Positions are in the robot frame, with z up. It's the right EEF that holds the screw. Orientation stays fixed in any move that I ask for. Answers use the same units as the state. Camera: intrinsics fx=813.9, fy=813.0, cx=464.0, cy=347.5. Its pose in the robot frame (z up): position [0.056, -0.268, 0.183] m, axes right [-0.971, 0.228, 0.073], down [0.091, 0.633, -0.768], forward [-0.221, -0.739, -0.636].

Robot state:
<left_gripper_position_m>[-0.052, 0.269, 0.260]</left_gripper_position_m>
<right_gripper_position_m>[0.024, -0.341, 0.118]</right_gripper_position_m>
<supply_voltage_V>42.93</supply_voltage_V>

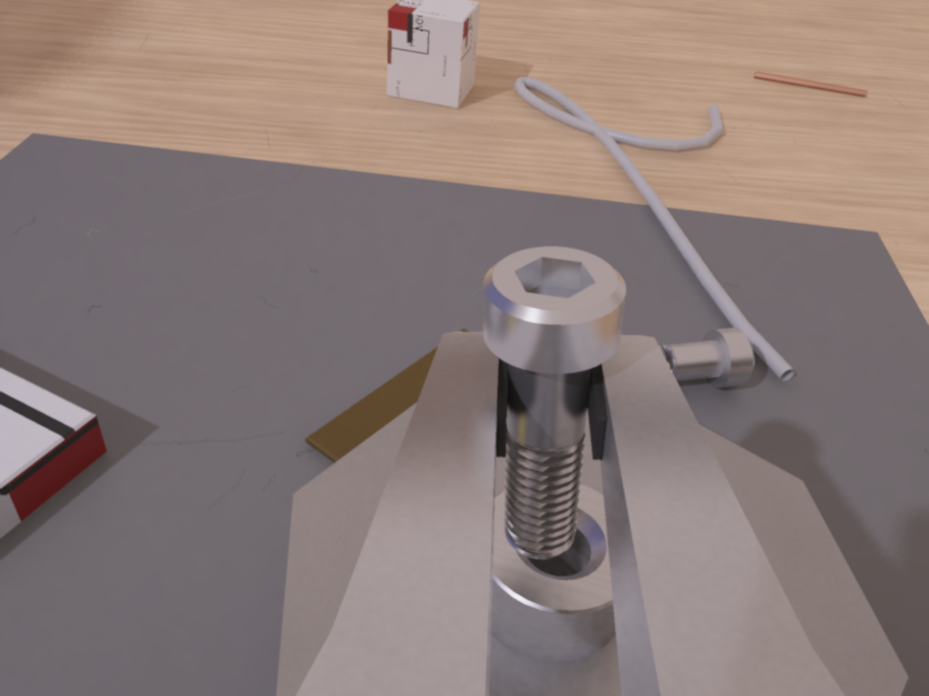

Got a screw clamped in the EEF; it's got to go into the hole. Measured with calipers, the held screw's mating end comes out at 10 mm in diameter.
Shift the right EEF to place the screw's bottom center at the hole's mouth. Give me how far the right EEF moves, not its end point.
[-0.006, -0.004, -0.008]
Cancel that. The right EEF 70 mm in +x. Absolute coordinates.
[0.094, -0.341, 0.118]
